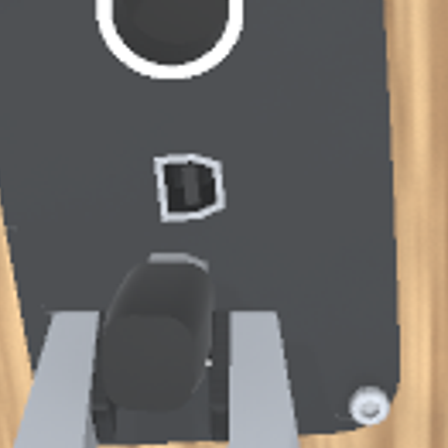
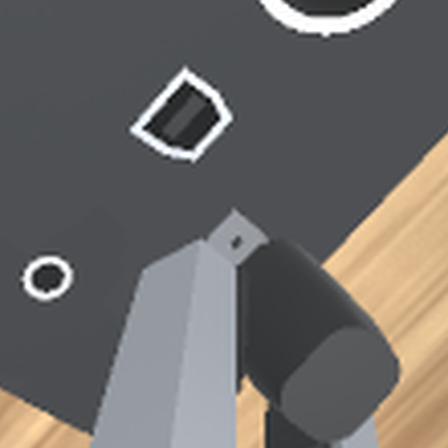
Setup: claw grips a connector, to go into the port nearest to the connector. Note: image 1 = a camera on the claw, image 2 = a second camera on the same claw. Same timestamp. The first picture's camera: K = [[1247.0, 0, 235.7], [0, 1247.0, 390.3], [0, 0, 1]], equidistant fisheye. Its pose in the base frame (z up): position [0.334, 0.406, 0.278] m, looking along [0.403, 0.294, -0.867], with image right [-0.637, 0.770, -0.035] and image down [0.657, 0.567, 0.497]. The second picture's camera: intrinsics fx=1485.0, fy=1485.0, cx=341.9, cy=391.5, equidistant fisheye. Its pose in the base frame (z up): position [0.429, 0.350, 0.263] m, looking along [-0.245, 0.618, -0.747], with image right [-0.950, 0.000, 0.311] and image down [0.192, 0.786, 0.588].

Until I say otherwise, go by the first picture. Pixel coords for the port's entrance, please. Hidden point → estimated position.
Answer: (190, 187)
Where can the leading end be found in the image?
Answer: (179, 281)
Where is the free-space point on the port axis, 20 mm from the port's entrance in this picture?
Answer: (180, 236)
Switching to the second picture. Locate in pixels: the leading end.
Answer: (231, 252)
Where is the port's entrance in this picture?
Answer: (185, 119)
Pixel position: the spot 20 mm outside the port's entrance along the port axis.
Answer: (223, 194)
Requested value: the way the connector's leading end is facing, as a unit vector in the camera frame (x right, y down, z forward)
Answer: [-0.39, -0.48, 0.79]
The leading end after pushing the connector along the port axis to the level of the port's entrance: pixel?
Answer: (174, 135)
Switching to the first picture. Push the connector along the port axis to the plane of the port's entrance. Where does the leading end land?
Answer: (194, 202)
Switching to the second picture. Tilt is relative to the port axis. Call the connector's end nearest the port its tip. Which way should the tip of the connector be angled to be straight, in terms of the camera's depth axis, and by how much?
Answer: Toward the camera, 4°
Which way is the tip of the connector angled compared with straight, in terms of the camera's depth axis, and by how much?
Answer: Away from the camera, 4°
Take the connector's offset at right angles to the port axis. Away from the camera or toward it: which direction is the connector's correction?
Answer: Toward the camera.
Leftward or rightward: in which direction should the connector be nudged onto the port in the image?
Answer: Rightward
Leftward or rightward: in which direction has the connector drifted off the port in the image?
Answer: Leftward
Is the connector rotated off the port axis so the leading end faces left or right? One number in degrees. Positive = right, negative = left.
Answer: -7
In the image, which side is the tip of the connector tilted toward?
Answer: Left
